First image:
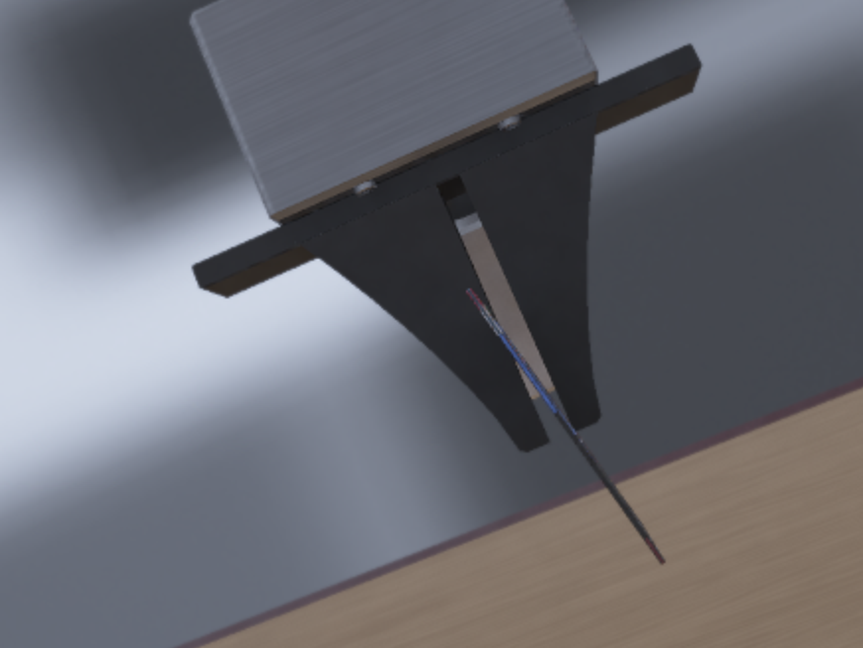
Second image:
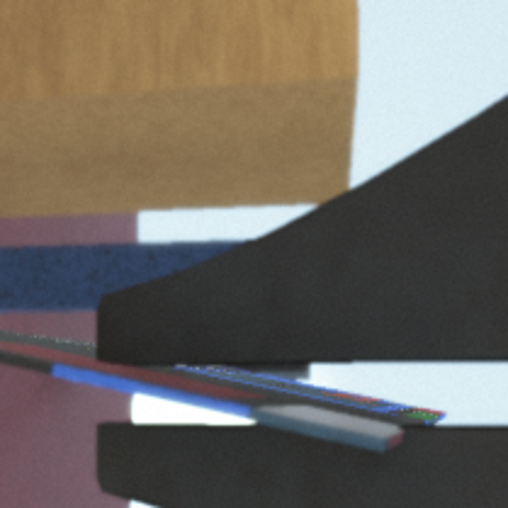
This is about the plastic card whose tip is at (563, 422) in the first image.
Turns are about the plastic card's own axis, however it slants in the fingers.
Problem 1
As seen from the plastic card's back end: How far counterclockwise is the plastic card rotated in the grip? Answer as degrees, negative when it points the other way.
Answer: -11.9
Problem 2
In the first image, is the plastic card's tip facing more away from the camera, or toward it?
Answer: toward
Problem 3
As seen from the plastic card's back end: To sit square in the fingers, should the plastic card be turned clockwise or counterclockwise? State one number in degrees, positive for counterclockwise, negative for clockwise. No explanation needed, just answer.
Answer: +11.9
